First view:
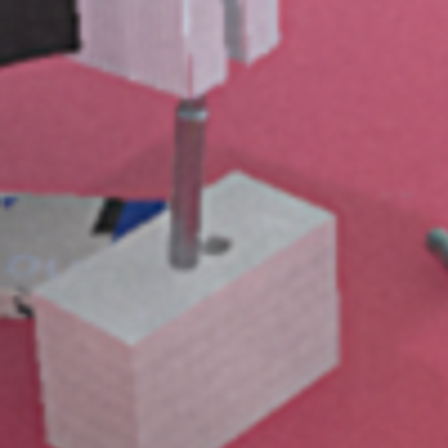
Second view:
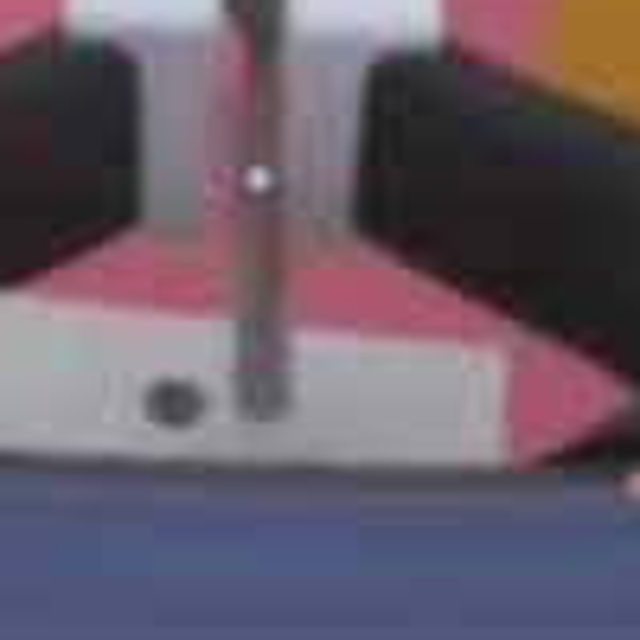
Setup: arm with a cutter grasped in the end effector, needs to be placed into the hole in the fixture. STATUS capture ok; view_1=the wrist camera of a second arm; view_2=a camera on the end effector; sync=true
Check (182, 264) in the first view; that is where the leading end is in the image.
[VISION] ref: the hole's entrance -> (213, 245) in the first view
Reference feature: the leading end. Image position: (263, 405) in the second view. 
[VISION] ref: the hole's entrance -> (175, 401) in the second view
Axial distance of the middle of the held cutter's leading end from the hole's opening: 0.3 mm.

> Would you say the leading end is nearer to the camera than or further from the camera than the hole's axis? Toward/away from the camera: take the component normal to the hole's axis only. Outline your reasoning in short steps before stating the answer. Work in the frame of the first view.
The first view: leading end at (182, 264), hole at (213, 245)
The second view: leading end at (263, 405), hole at (175, 401)
Let g be the gap along the axis, d the offset away from the first view's camera, and s the offset to the right in the first view
s ≈ -4.5 mm
In the first view it looks -2.4 mm out along the axis: 0.84 g + 0.54 d + 0.01 s = -2.4
In the second view it looks -0.4 mm out along the axis: 0.57 g - 0.49 d + 0.66 s = -0.4
Solving: g = 0.3 mm, d = -4.9 mm
Final answer: nearer
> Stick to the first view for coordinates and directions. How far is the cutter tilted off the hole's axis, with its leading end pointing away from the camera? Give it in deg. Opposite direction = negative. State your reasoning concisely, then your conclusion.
Leading end at (182, 264)
20 mm back along its center line: (189, 144)
If it were straight, that would be at (174, 142)
The difference has a component of 2.7 px nearer to the camera
At about 3.61 px/mm, that's 2.7 / 3.61 = 0.7 mm
Its tail end leans asin(0.7 / 20) = 2° that way, so its leading end points further from the camera
Final answer: 2
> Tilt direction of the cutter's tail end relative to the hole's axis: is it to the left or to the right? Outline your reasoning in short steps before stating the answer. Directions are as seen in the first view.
Leading end at (182, 264)
20 mm back along its center line: (189, 144)
If it were straight, that would be at (174, 142)
The difference has a component of 15.0 px to the right
At about 7.24 px/mm, that's 15.0 / 7.24 = 2.1 mm
Its tail end leans asin(2.1 / 20) = 6° that way, so its leading end points to the left
Final answer: right
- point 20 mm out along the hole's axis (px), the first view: (206, 124)
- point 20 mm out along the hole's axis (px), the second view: (172, 235)
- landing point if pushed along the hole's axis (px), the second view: (263, 408)
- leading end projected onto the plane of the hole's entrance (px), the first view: (183, 266)
